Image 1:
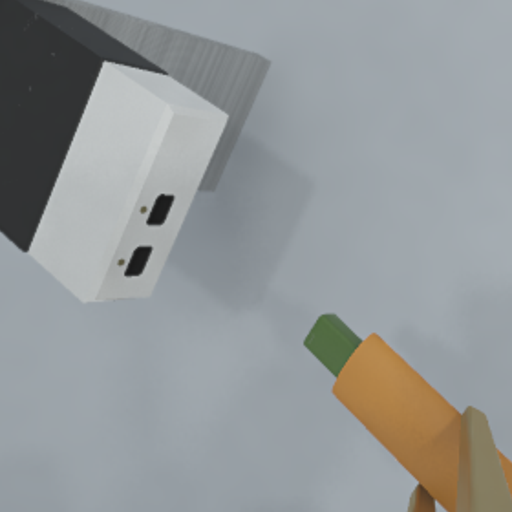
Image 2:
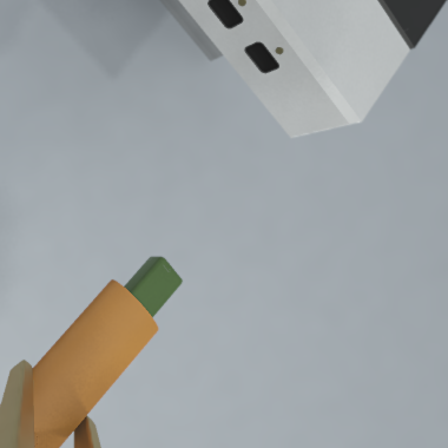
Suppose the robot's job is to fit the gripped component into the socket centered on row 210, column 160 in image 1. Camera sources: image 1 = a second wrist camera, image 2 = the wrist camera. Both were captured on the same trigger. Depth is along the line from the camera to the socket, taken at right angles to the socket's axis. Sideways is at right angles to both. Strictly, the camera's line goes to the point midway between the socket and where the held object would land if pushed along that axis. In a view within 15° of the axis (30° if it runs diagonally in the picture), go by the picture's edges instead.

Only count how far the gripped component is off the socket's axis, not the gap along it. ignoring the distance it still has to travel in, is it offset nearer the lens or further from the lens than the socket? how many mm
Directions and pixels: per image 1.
nearer the lens, 13.5 mm
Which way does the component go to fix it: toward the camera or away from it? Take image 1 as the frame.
Away from the camera, 13.5 mm.
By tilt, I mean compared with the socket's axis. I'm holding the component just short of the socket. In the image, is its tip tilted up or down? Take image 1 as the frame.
Up
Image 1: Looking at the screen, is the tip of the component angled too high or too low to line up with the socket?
Too high
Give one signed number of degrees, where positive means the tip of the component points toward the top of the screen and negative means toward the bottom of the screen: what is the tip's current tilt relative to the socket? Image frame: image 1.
6
